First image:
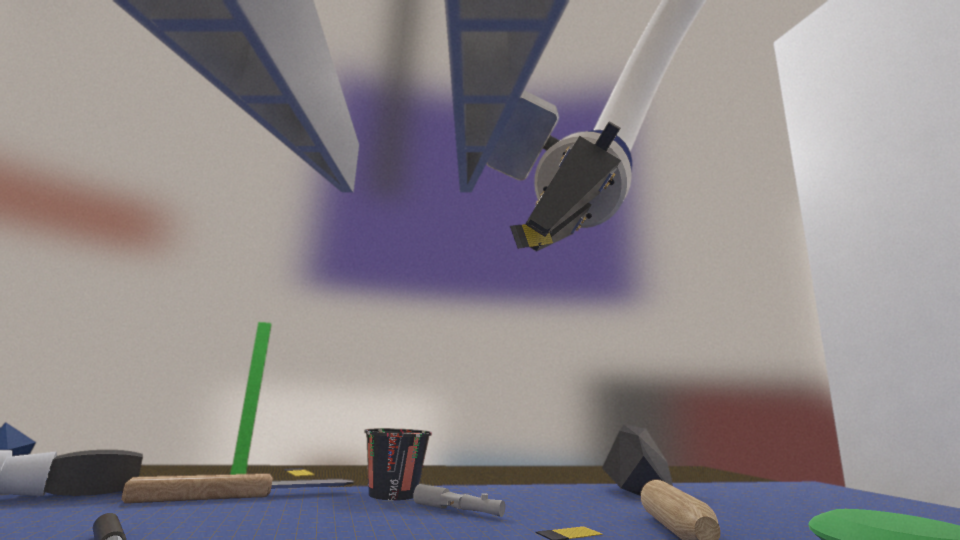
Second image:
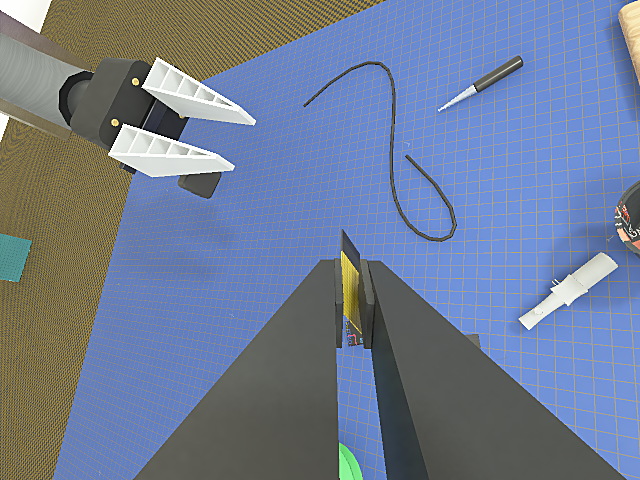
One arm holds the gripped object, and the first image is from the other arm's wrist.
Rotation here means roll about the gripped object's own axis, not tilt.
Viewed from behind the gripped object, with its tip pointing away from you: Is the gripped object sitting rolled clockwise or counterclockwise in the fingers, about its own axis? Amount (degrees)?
counterclockwise, 27.8°
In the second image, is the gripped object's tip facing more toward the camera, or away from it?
away
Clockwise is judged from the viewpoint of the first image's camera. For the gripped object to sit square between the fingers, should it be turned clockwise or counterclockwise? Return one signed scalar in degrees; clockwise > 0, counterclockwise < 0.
-27.8
